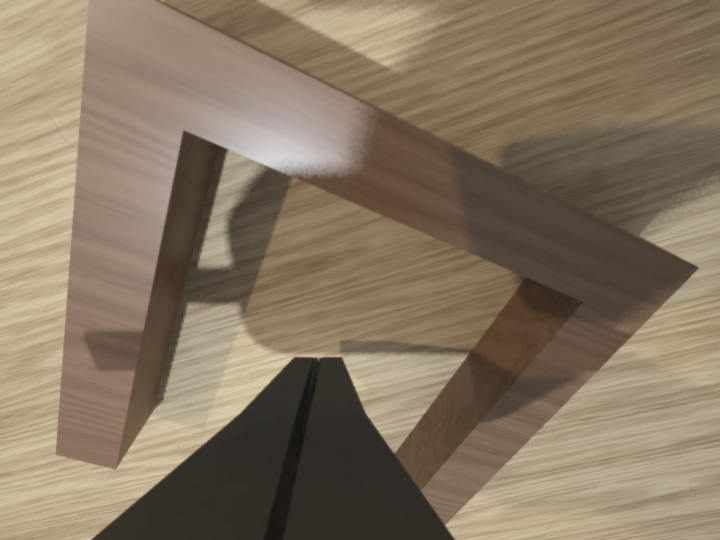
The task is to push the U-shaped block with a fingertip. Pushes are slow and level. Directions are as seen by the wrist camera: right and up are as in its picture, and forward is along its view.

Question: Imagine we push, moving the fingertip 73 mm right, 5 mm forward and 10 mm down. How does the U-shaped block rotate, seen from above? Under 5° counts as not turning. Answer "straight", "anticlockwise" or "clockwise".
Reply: anticlockwise
